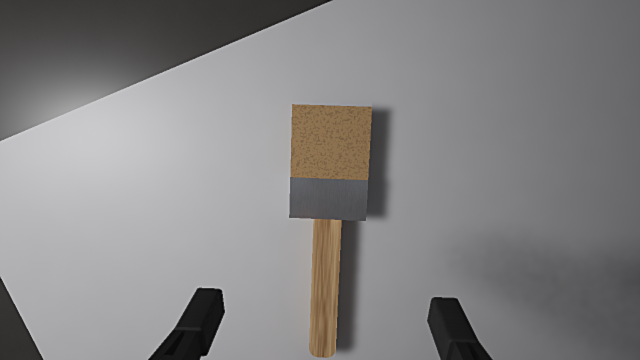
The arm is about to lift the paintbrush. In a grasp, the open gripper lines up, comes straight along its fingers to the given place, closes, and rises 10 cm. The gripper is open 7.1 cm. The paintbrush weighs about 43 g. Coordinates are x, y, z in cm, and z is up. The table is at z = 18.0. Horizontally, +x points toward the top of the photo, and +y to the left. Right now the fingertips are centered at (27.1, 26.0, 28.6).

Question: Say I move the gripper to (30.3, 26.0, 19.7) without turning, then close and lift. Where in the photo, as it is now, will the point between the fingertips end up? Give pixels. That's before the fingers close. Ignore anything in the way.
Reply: (328, 181)

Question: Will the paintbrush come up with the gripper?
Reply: No
